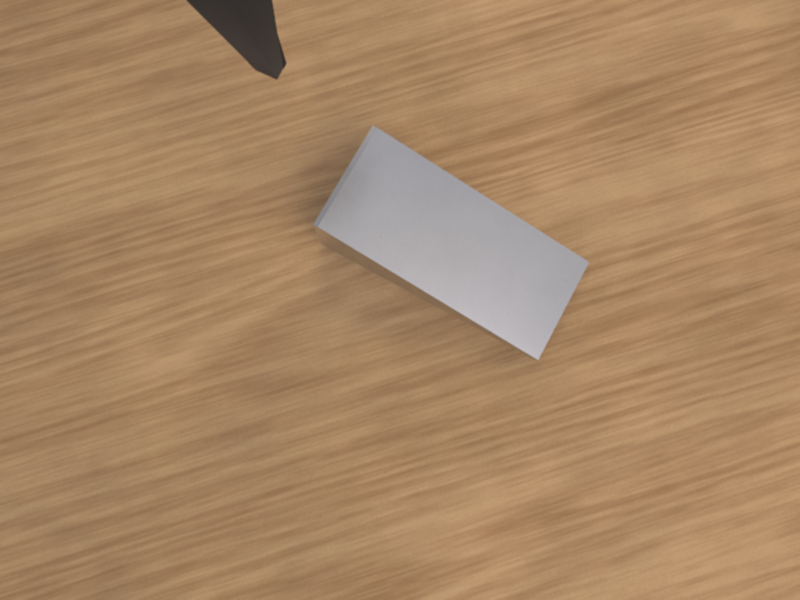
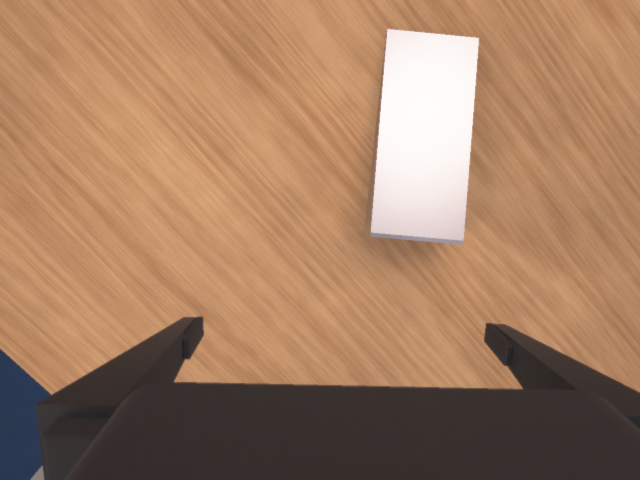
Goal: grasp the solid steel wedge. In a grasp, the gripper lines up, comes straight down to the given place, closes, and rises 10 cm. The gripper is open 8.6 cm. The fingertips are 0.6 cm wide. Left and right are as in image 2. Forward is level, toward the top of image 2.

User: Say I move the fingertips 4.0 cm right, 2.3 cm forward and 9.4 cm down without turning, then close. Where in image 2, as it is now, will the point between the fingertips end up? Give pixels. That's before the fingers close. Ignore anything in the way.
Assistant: (414, 209)

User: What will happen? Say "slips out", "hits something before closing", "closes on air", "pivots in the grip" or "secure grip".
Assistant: secure grip

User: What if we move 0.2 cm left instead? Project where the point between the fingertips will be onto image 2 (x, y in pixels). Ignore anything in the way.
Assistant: (337, 328)

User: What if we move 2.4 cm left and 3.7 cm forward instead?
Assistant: (262, 209)

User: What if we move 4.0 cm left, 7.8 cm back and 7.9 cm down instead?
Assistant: (255, 410)

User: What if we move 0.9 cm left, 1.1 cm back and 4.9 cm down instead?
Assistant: (316, 305)

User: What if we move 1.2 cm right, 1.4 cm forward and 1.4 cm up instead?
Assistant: (394, 299)

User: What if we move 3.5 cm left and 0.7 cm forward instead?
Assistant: (229, 307)

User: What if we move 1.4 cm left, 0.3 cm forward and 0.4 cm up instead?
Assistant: (297, 326)
